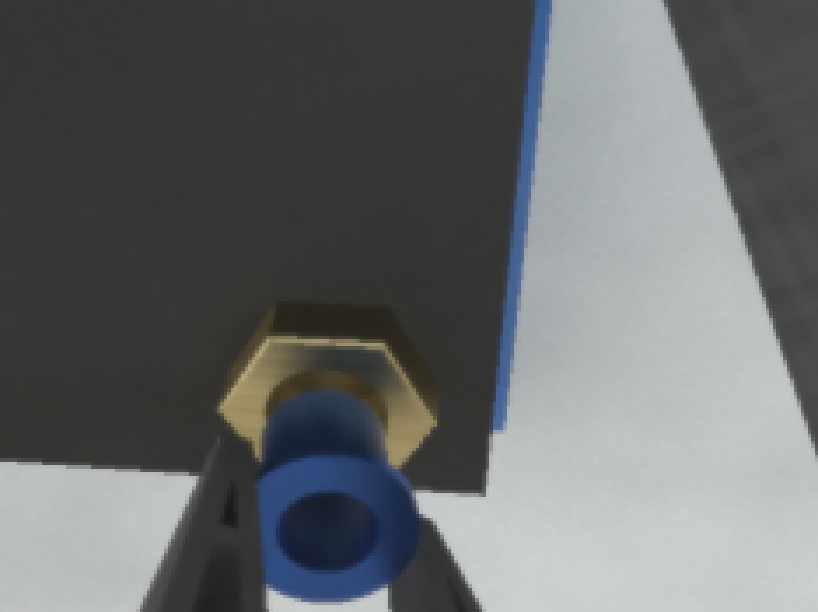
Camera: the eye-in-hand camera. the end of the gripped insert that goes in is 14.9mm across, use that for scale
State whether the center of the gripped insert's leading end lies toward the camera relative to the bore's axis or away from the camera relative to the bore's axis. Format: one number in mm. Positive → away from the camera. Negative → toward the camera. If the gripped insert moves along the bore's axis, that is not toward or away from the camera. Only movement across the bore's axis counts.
0.0
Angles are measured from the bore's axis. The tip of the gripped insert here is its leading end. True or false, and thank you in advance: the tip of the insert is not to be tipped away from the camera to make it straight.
True
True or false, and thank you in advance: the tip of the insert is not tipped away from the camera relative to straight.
False
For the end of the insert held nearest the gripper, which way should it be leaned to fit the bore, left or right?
left
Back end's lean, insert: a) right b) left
a
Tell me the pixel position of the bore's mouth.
[326, 418]
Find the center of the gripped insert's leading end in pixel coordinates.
[322, 443]
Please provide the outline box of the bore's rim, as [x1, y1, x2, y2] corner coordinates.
[264, 369, 388, 464]
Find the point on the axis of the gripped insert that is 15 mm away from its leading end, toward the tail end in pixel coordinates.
[327, 519]
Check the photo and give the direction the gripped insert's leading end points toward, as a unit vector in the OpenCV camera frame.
[0.00, -0.55, 0.84]
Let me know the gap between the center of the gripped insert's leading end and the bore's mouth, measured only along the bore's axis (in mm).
4.7 mm
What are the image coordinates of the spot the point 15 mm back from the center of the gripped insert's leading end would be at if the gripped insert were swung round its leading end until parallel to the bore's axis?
[307, 533]
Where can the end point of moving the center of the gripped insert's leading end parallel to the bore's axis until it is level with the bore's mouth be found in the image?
[327, 418]
